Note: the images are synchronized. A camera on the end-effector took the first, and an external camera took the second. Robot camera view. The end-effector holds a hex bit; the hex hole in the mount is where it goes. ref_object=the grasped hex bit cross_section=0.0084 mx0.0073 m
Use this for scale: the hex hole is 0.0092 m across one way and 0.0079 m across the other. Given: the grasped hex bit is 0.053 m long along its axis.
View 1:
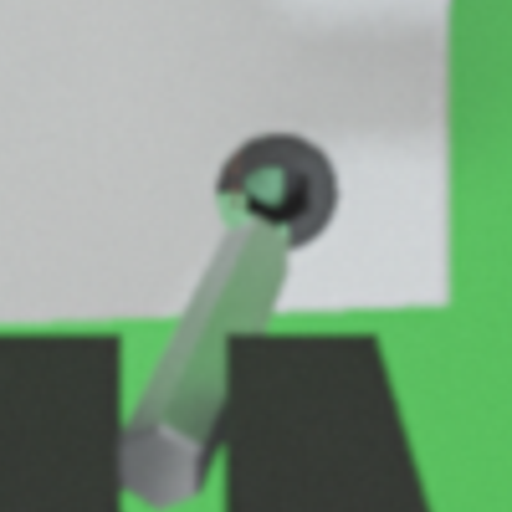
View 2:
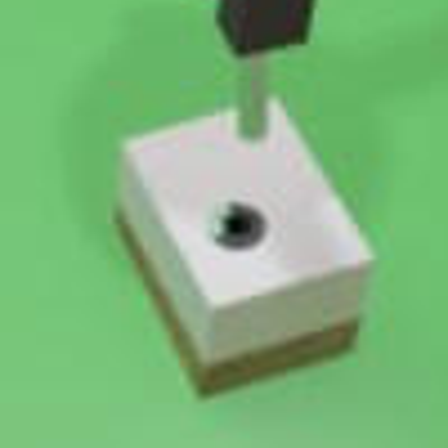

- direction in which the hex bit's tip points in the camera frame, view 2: [0.13, 0.76, 0.64]
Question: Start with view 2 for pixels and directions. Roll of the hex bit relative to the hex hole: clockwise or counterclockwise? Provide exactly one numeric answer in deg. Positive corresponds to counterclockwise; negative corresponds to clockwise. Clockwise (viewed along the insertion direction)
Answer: -3
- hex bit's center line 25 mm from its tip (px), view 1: [217, 339]
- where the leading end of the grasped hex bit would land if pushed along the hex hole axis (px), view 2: [243, 210]
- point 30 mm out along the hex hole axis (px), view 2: [245, 151]
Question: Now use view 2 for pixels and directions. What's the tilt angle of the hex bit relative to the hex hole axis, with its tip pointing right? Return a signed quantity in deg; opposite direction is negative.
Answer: 6
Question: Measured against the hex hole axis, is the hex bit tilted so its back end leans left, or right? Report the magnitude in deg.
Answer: 6° left
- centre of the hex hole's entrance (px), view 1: [277, 195]
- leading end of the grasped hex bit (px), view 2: [252, 134]
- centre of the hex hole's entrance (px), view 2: [236, 225]
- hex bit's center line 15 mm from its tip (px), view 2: [252, 88]
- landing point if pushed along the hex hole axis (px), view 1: [246, 168]
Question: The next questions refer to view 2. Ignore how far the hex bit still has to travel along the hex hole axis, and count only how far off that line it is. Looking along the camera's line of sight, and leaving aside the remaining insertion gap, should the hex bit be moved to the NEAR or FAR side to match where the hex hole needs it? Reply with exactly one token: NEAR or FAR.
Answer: NEAR
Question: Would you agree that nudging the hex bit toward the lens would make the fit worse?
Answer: No
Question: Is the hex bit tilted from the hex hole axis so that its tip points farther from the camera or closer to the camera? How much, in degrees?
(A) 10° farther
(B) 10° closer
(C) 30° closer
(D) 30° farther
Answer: B
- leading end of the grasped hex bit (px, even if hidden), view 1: [257, 251]
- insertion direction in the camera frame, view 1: [0.00, -0.36, 0.93]
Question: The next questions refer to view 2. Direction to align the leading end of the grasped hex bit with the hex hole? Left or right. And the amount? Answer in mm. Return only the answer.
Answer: 1 mm left
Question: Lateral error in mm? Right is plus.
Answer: 1 mm
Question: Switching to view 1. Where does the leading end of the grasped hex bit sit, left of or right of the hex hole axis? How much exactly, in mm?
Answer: 3 mm left
